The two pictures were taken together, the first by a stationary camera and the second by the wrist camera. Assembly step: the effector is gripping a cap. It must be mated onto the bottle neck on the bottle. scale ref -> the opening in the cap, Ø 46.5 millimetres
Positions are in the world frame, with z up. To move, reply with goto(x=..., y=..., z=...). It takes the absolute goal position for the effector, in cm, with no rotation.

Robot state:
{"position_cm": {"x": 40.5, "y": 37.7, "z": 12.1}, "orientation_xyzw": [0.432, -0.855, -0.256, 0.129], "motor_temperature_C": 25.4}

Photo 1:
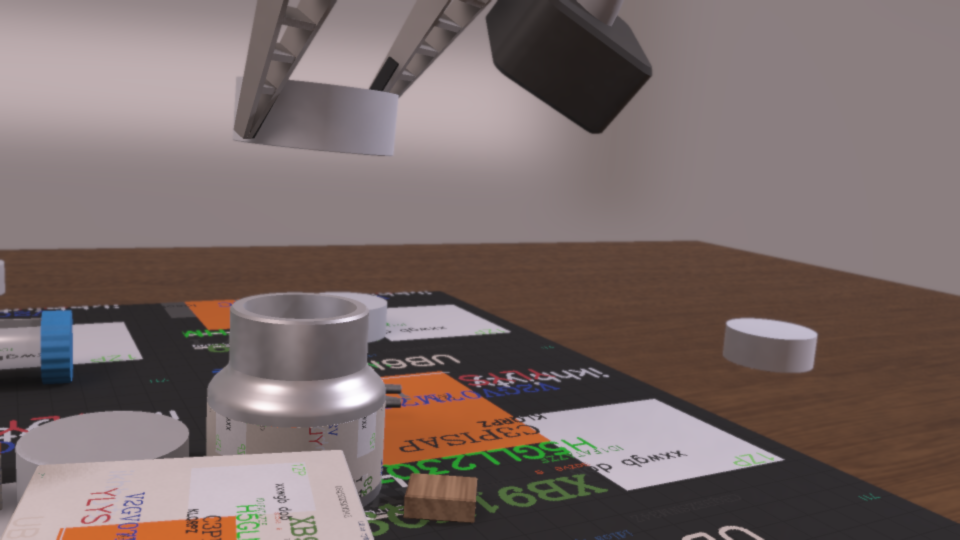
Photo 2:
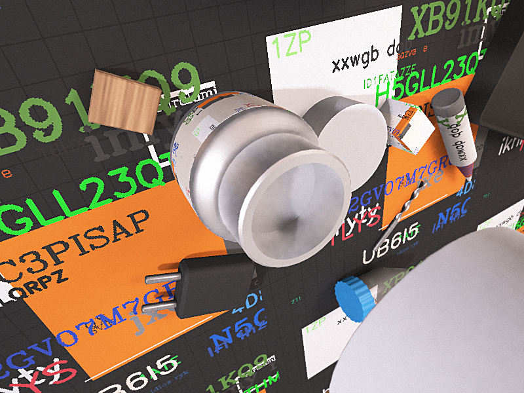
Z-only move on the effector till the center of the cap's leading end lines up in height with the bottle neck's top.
goto(x=40.5, y=37.7, z=6.8)
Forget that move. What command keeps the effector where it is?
goto(x=40.5, y=37.7, z=12.1)
